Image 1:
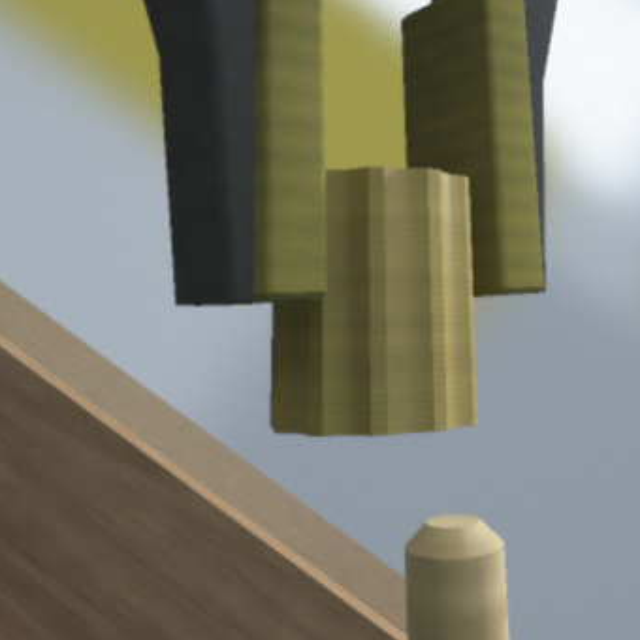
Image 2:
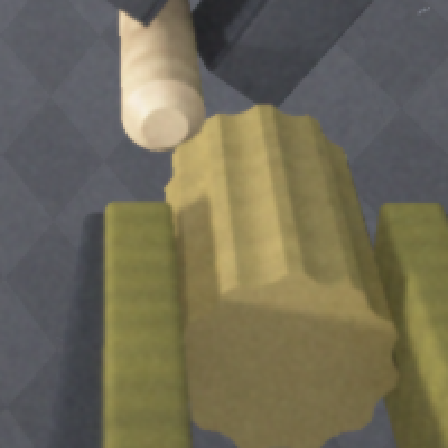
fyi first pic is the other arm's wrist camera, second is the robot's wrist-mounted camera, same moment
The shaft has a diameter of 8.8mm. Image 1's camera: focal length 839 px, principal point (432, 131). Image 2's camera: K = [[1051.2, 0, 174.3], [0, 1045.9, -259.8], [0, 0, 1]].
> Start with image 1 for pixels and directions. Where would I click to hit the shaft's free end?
(452, 520)
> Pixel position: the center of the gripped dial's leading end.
(375, 424)
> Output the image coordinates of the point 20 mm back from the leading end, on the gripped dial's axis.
(372, 192)
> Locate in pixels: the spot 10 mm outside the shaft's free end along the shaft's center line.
(447, 404)
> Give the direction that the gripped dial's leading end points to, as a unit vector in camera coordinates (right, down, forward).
[0.03, 0.97, -0.24]
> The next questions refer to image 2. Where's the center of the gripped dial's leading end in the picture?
(257, 183)
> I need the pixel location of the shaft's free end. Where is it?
(164, 127)
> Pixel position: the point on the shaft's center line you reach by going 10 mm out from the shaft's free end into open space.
(170, 193)
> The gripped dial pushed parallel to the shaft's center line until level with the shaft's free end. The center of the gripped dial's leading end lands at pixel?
(245, 123)
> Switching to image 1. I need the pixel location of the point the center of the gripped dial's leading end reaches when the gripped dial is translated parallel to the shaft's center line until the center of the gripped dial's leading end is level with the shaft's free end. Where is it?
(378, 540)
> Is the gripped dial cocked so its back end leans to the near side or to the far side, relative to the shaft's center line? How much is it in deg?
far side, 1°
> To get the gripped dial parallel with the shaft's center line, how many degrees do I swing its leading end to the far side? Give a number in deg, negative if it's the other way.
1
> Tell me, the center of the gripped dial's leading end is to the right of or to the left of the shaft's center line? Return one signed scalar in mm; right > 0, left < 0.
-6
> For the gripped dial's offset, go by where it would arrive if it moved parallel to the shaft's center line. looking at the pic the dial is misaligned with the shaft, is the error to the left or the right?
to the left
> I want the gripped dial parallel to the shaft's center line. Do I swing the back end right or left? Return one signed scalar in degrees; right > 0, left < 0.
-1
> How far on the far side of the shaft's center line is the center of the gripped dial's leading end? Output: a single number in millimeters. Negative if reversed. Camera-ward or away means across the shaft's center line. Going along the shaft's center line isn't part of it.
-5
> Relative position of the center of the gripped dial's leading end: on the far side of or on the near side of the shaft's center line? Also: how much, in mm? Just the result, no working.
near side, 5 mm
